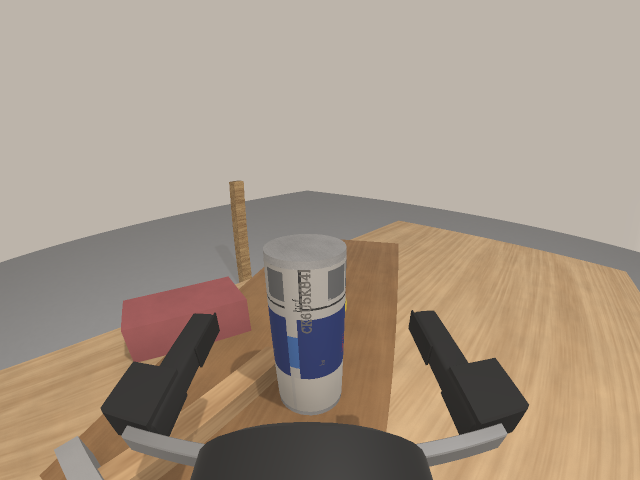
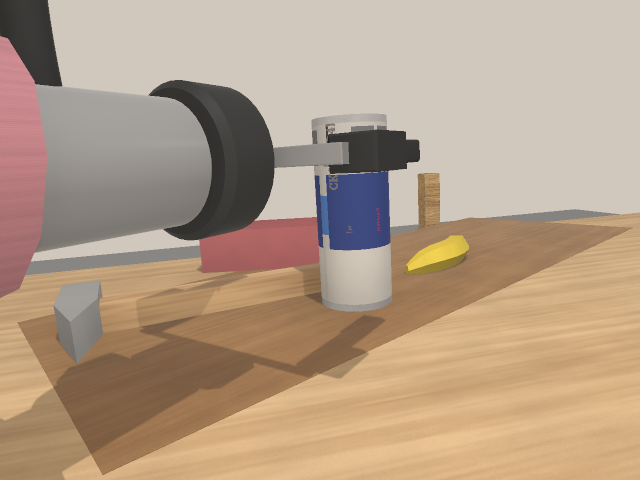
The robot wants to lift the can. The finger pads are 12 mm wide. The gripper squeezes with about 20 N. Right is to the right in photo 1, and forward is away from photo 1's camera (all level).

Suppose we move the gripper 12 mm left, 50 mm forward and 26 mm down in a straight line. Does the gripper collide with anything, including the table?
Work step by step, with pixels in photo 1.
Path of the gripper's tip: [313, 323] to [298, 314]
Height above the table: 108 mm to 81 mm
Nothing is in the way.
Answer: No.
